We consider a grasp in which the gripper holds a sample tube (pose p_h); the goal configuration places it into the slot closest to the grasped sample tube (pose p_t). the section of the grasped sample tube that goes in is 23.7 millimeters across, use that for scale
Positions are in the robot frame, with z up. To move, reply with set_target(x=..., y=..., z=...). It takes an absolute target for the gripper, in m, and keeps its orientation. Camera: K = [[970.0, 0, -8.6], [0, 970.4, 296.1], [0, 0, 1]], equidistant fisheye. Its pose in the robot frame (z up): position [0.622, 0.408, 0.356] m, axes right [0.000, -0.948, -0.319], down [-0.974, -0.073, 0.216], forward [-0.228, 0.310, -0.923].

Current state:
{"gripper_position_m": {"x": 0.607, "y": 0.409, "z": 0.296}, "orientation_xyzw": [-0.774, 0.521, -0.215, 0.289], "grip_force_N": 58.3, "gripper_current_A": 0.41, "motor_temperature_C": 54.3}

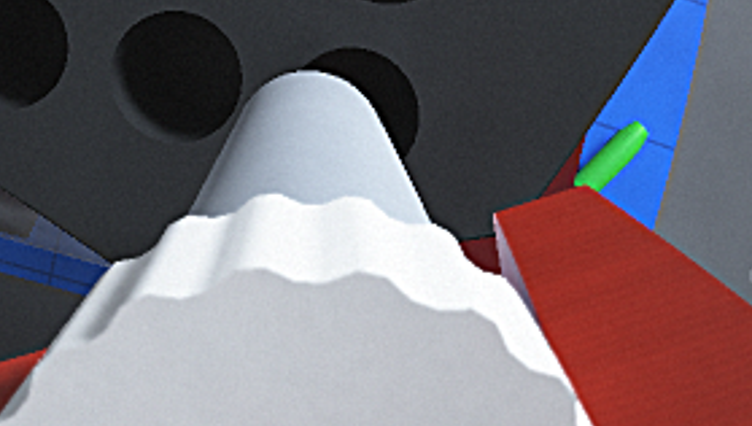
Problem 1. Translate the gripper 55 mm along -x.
set_target(x=0.552, y=0.409, z=0.296)

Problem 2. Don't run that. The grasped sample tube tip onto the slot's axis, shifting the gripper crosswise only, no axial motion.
set_target(x=0.609, y=0.402, z=0.296)
